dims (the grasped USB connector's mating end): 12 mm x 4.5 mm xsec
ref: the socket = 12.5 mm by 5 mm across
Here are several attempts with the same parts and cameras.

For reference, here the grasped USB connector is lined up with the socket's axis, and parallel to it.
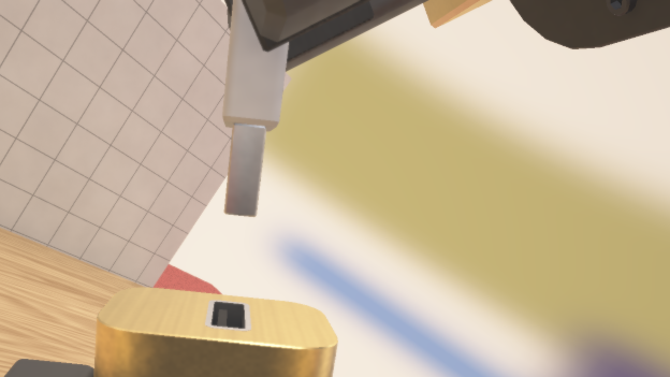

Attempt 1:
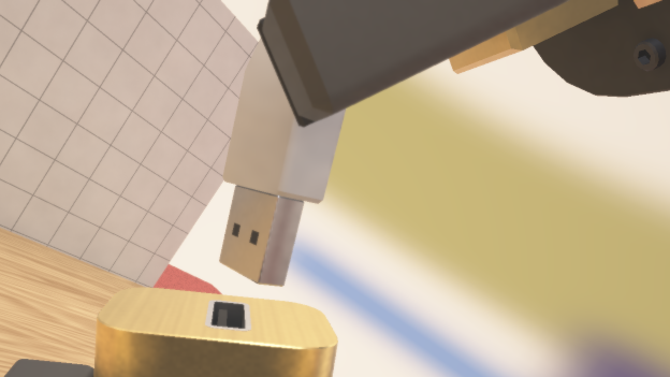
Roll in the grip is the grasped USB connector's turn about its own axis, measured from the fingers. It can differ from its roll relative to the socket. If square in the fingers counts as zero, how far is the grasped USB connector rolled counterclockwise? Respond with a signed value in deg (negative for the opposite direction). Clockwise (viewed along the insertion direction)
+28
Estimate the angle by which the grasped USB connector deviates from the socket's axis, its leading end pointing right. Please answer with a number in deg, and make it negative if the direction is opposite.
-6
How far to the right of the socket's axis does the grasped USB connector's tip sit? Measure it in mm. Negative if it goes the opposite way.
+2.4
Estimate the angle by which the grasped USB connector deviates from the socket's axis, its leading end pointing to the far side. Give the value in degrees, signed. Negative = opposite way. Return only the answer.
-2
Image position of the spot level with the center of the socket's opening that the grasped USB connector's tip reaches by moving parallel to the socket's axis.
(244, 322)

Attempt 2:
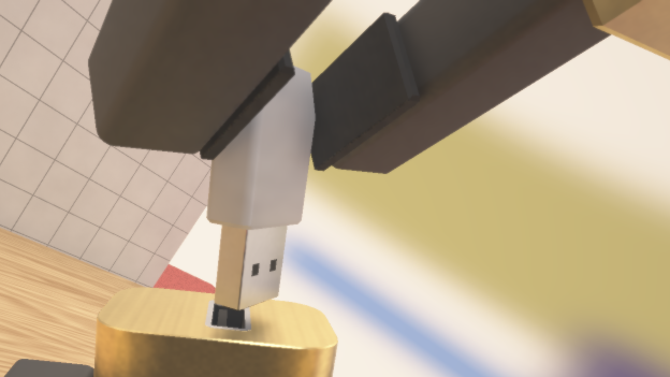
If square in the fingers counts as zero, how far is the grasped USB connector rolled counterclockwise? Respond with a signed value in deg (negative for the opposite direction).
+26
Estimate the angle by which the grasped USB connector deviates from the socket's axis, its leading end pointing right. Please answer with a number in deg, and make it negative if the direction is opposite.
0
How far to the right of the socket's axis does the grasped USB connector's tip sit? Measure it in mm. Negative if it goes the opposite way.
+2.6
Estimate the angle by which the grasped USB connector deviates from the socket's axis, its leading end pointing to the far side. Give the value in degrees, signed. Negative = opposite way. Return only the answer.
0
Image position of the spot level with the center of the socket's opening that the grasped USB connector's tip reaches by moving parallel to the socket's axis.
(245, 315)

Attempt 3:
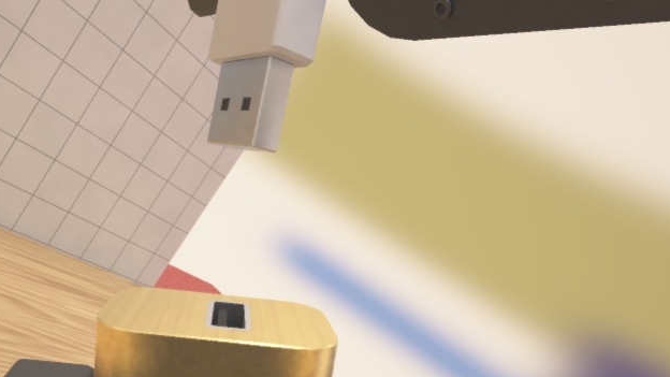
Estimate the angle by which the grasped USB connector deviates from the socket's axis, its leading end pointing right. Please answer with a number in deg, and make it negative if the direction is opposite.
-5
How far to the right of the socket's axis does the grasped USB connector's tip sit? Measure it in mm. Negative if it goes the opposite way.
-0.9
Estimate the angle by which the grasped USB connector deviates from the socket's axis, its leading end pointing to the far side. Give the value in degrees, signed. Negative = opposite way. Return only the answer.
-3
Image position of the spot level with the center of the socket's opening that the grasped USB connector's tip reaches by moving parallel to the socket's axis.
(223, 310)
